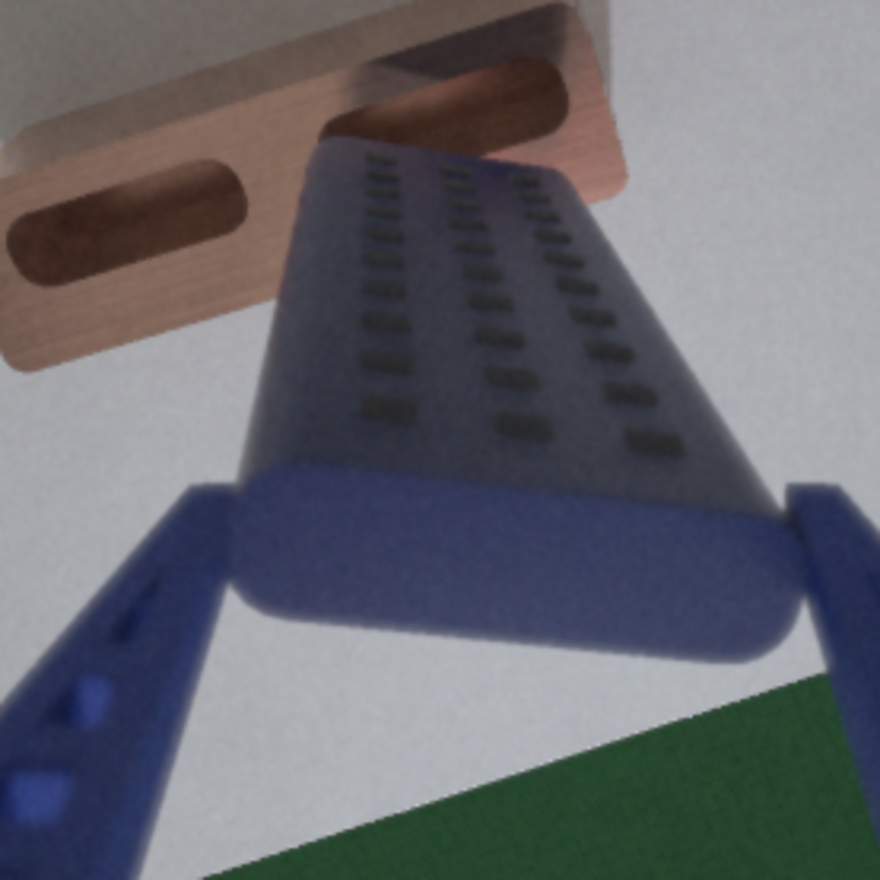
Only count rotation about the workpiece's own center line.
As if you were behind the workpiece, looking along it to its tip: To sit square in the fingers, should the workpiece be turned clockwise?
No
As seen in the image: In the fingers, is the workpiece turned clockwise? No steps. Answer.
Yes
